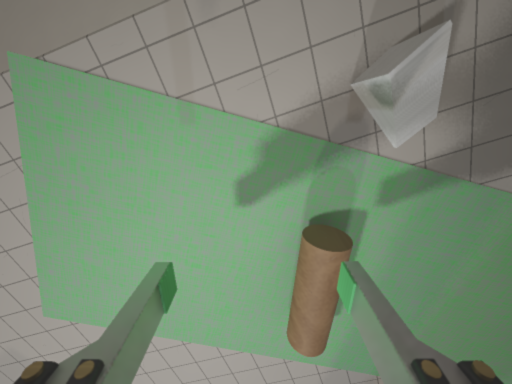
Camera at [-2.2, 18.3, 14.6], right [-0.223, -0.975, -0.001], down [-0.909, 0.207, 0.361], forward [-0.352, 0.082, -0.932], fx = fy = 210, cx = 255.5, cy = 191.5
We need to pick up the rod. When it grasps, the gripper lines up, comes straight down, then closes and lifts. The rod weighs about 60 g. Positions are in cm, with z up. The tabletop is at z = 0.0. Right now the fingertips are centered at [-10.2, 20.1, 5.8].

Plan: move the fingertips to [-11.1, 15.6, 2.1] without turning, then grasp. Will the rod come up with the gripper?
Yes
